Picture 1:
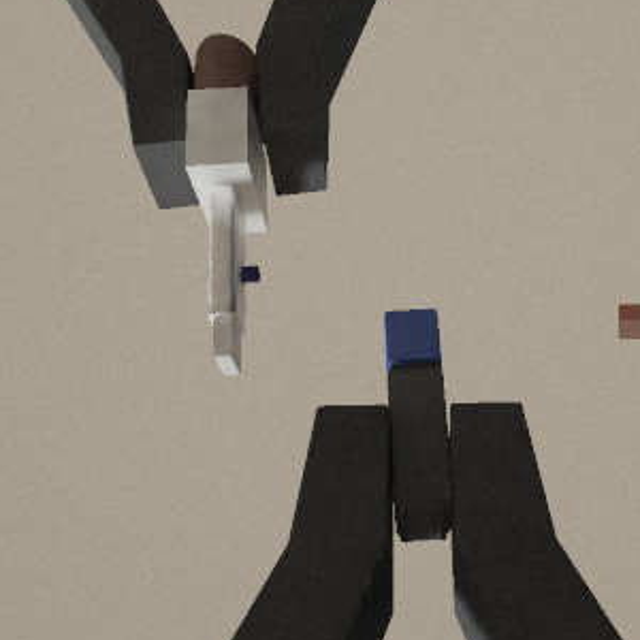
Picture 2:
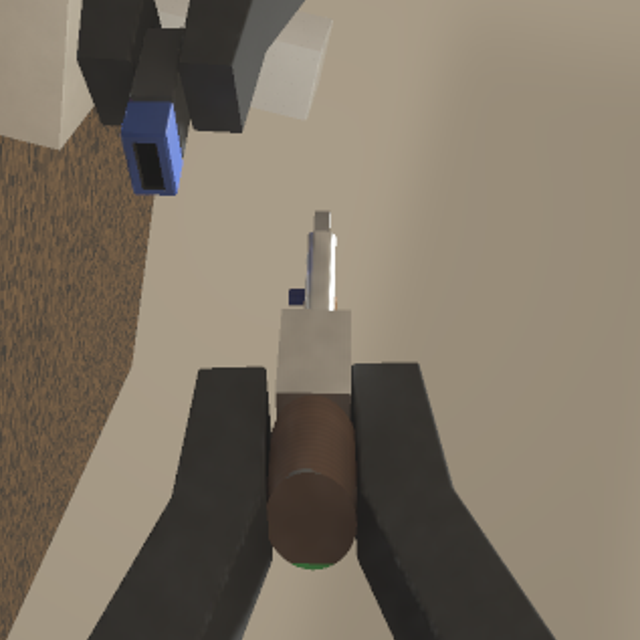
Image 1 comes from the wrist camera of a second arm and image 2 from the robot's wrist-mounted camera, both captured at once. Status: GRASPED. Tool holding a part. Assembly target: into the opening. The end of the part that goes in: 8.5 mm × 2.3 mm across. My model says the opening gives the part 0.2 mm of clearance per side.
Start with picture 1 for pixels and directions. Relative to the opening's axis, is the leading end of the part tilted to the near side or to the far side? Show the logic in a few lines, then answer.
Leading end at (227,365)
30 mm back along its center line: (229,168)
If it were straight, that would be at (234,180)
The difference has a component of 13.3 px to the near side
At about 3.96 px/mm, that's 13.3 / 3.96 = 3.4 mm
Its rear end leans asin(3.4 / 30) = 7° that way, so its leading end points to the far side
=> Far side
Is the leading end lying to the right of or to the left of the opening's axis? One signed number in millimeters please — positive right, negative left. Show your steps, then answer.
Leading end at (227,365), opening at (410,332)
Gap along the axis ≈ 2.0 mm
Pushed straight in, it lands at (226,379)
Its miss has a component of 184.2 px left
Scale that way ≈ 7.89 px/mm
Offset = 184.2 / 7.89 = 23.3 mm
=> -23.3
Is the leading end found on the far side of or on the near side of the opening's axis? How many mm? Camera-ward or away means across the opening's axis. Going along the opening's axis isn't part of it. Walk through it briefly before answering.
Picture 1: leading end at (227,365), opening at (410,332)
Picture 2: leading end at (322,231), opening at (149,167)
Let g be the gap along the axis, d the offset away from picture 1's camera, and s the offset to the right in picture 1
s ≈ -23.4 mm
In picture 1 it looks -2.7 mm out along the axis: 0.9 g - 0.44 d - 0.05 s = -2.7
In picture 2 it looks 3.9 mm out along the axis: 0.74 g + 0.63 d + 0.23 s = 3.9
Solving: g = 1.8 mm, d = 12.6 mm
=> Far side, 12.6 mm
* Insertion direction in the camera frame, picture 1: [0.06, 0.84, -0.55]
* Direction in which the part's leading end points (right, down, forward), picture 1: [0.07, 0.89, -0.45]
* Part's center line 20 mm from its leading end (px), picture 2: (318,338)
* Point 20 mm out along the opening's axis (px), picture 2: (125,282)
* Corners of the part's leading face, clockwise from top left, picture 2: (315,210), (330,211), (330,251), (315,250)
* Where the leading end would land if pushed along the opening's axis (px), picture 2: (323,220)
